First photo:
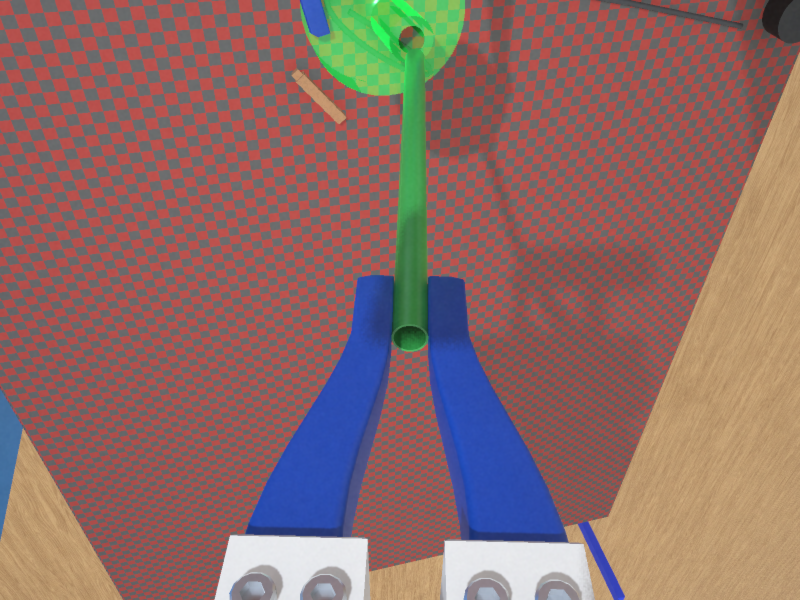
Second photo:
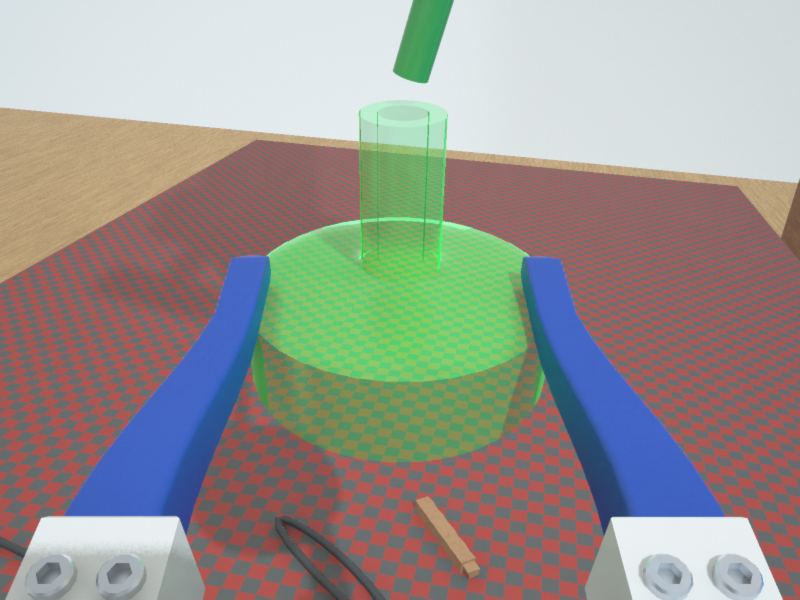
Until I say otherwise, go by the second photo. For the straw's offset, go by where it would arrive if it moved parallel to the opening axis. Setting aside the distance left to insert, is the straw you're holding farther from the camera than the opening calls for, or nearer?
Farther

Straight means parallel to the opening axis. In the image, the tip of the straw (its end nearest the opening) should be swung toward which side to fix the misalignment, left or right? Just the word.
right

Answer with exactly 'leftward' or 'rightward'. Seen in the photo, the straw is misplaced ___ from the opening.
rightward
